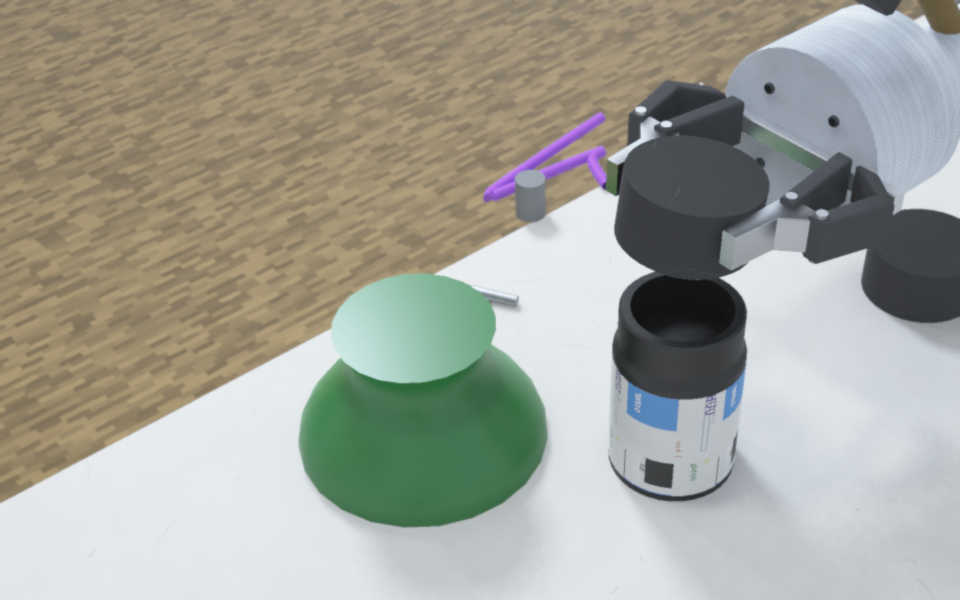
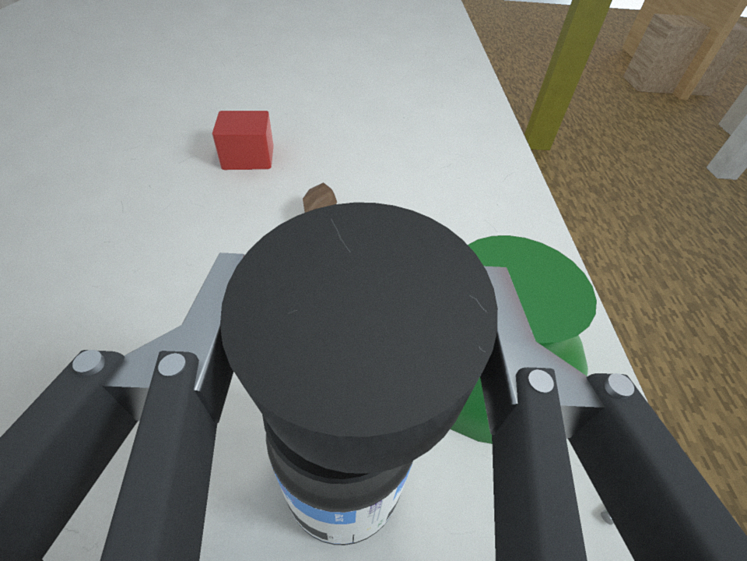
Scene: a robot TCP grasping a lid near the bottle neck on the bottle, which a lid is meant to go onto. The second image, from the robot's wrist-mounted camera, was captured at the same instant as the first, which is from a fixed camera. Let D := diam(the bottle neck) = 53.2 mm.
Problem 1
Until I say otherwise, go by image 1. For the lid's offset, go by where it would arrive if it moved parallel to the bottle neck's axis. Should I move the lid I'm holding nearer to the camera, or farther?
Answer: I should move it nearer.
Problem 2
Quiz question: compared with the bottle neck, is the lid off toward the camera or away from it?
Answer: Away from it
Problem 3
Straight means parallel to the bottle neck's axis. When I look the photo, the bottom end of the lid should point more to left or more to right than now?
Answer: right
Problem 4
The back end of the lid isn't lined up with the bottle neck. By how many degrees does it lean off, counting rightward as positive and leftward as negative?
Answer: +6°
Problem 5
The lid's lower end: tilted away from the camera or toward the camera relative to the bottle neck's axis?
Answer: toward
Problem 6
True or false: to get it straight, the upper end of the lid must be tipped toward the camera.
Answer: True
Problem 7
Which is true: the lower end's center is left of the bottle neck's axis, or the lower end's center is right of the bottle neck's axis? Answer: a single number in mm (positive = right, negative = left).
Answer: -1.7
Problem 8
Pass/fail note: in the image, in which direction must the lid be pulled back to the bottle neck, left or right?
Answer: Right
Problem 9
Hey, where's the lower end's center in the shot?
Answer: (683, 236)
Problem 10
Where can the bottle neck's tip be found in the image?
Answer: (682, 306)
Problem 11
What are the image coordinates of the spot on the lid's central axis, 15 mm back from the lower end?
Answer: (690, 206)
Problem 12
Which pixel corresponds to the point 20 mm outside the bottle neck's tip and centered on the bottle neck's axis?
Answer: (685, 269)
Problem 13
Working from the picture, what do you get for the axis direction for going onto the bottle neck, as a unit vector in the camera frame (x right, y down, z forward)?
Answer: [0.04, 0.76, 0.65]
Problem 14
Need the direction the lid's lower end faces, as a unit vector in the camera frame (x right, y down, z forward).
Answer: [-0.07, 0.78, 0.63]
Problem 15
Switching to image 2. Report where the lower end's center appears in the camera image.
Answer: (362, 358)
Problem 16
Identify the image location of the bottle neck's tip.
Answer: (343, 397)
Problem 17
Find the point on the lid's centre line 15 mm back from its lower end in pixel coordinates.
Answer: (361, 330)
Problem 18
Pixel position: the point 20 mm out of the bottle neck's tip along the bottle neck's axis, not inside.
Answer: (342, 366)
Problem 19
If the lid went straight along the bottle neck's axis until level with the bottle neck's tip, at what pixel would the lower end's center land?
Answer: (359, 408)
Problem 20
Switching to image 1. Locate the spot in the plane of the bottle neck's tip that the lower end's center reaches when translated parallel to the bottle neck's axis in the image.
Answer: (679, 296)
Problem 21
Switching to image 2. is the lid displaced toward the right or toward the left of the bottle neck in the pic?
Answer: toward the right
